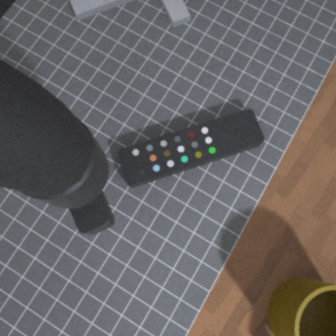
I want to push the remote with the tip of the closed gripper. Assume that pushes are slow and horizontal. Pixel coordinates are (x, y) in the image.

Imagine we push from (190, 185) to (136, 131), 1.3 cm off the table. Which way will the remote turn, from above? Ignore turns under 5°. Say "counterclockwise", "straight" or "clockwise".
clockwise
